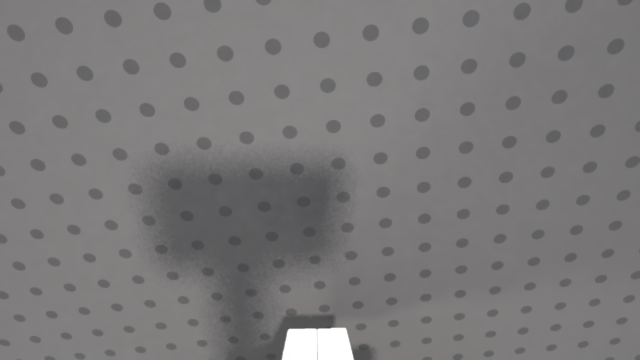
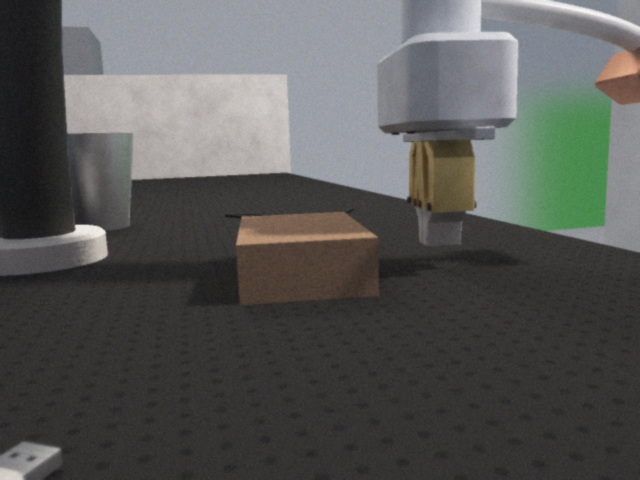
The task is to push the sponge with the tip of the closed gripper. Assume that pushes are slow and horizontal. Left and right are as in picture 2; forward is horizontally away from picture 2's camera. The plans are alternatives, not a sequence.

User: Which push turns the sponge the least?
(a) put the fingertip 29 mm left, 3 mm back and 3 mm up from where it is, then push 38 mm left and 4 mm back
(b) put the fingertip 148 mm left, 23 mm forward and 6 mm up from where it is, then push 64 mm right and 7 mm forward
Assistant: (a)
